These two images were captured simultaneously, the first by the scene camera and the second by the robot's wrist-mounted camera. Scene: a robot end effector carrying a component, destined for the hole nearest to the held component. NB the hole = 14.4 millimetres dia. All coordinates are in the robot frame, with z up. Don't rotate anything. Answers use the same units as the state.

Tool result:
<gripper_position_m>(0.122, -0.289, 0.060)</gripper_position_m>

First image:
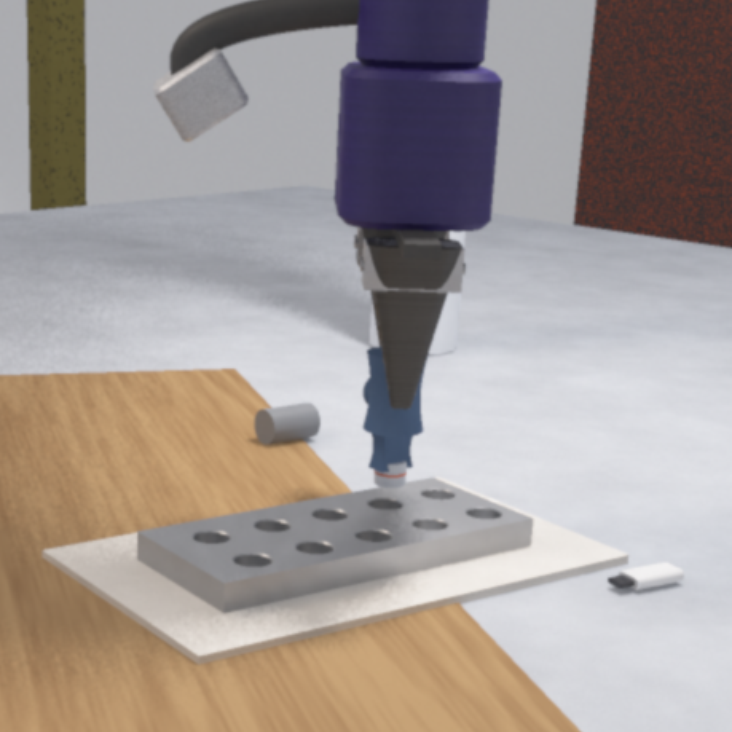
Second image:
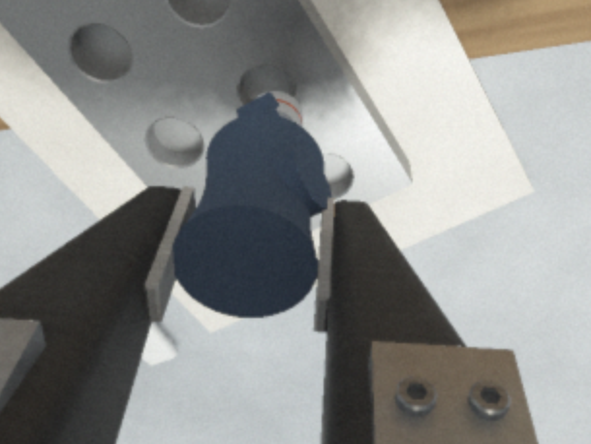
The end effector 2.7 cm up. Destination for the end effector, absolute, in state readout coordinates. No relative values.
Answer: (0.122, -0.289, 0.087)
